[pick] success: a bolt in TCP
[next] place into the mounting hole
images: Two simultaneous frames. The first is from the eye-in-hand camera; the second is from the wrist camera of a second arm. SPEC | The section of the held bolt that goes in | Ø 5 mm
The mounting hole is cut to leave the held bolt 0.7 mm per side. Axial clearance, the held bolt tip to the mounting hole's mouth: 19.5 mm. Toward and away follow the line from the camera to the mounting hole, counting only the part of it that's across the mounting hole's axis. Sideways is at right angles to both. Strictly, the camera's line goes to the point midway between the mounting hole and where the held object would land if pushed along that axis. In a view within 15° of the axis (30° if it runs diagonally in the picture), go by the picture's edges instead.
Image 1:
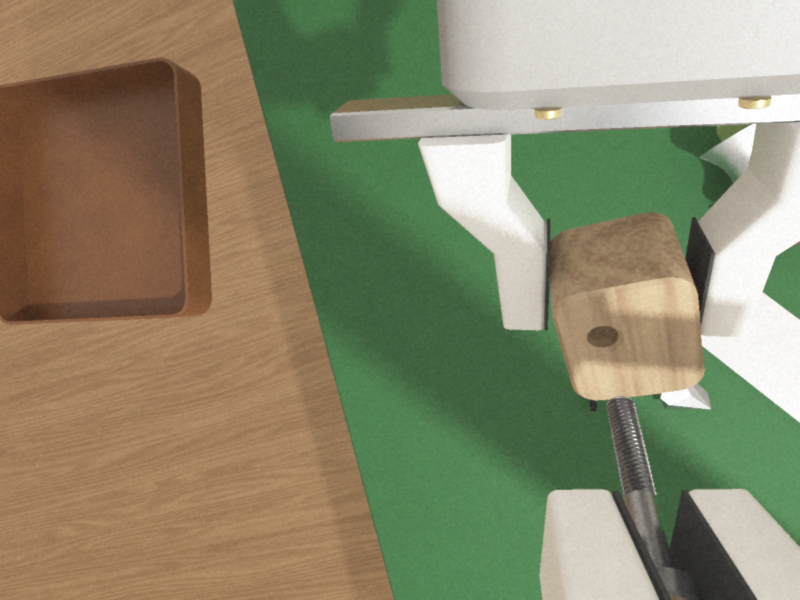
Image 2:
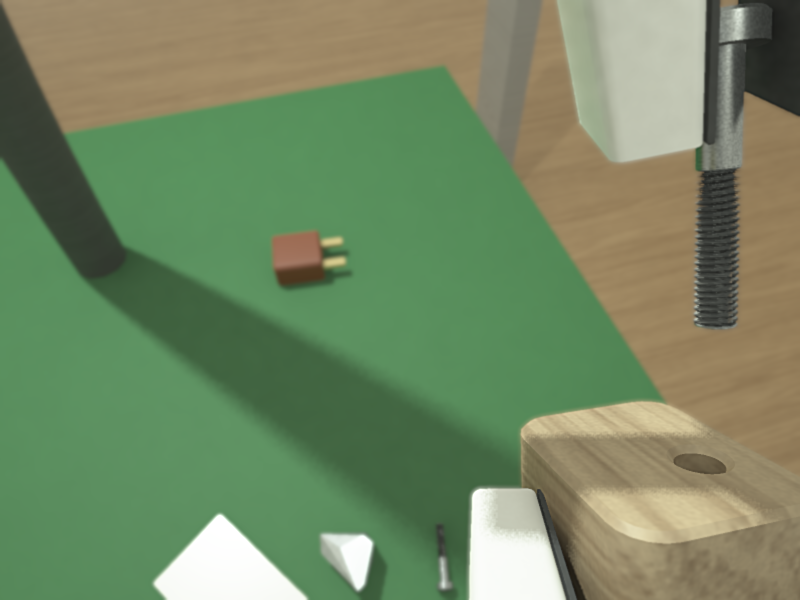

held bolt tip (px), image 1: (620, 403)
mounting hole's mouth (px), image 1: (603, 339)
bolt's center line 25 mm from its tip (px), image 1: (648, 536)
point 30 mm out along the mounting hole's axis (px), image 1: (622, 462)
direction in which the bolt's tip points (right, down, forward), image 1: [0.11, -0.66, 0.74]
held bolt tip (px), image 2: (715, 324)
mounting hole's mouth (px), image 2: (699, 458)
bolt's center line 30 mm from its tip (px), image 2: (720, 65)
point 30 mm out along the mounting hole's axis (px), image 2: (712, 236)
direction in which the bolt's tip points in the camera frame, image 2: [0.10, 0.97, 0.21]
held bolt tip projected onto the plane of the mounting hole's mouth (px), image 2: (706, 470)
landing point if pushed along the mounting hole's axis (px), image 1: (607, 329)

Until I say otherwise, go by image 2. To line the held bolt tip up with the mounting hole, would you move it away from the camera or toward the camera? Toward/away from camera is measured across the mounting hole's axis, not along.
away

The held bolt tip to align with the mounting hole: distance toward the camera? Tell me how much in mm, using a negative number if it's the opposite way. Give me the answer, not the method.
-3.0

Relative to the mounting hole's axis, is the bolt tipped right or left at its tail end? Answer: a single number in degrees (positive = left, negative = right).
2

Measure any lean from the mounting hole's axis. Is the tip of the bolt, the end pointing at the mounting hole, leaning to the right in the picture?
Yes
